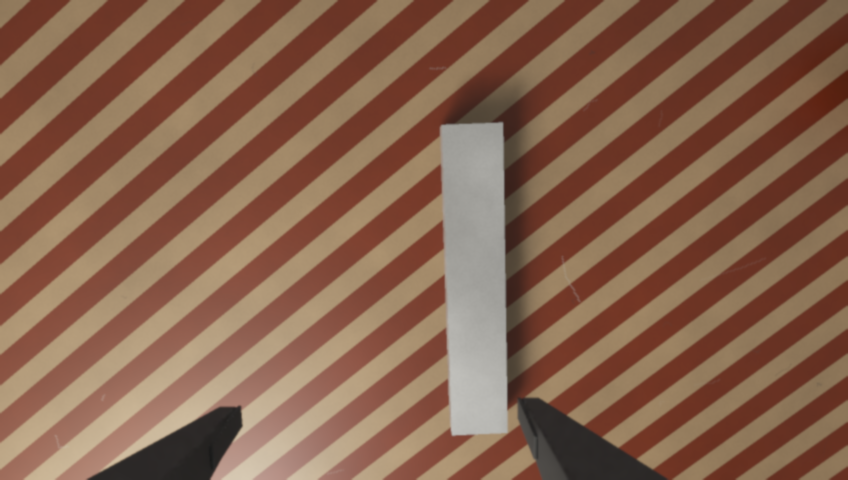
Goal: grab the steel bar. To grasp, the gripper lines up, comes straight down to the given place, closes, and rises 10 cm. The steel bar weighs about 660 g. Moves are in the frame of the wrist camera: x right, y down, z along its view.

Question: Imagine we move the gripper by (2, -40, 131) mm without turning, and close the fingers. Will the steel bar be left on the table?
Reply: Yes.

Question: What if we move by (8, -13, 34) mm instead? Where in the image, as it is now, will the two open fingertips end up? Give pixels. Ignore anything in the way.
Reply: (306, 334) and (522, 328)

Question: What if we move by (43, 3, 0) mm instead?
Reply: (423, 427) and (697, 419)
